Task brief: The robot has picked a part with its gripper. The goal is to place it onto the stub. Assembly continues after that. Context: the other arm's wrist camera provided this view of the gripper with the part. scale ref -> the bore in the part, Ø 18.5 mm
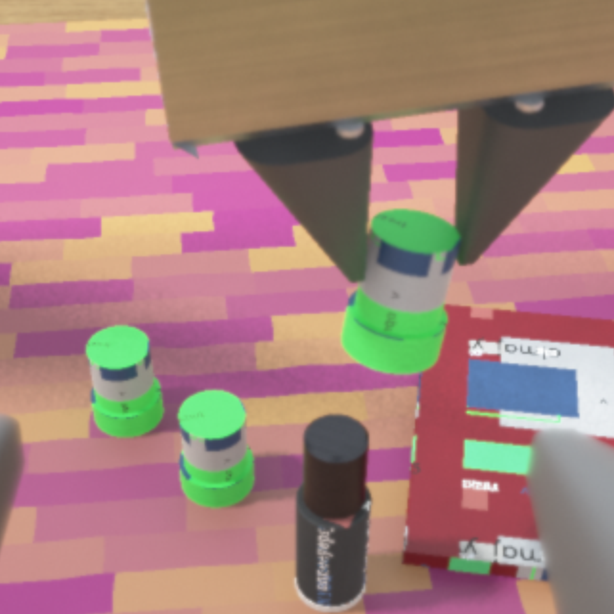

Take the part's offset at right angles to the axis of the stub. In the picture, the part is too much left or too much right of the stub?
Too much right

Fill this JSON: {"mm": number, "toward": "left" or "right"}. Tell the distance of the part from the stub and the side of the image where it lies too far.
{"mm": 11.7, "toward": "right"}

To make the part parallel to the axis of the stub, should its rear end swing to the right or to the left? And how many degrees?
6.9 deg left

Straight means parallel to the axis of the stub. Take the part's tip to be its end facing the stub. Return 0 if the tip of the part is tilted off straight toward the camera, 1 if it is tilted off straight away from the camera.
0

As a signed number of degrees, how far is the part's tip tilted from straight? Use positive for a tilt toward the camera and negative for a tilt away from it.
+9.1°

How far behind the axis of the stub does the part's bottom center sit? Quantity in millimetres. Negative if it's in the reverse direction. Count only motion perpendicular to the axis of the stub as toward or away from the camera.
5.0

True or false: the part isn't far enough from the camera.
False

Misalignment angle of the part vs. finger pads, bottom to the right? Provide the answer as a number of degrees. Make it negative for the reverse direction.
-12.1

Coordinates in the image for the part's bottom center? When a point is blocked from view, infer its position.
(389, 345)

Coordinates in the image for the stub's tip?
(336, 434)

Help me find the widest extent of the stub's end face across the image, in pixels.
58

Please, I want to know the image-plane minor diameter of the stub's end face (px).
42

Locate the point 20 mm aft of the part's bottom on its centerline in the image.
(406, 273)

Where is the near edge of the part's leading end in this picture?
(389, 374)

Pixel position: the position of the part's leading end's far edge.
(389, 319)

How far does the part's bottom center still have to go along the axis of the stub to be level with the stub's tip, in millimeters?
27.2 mm

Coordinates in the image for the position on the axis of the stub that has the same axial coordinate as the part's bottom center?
(339, 357)

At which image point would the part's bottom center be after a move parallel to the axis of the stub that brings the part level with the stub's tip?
(382, 423)
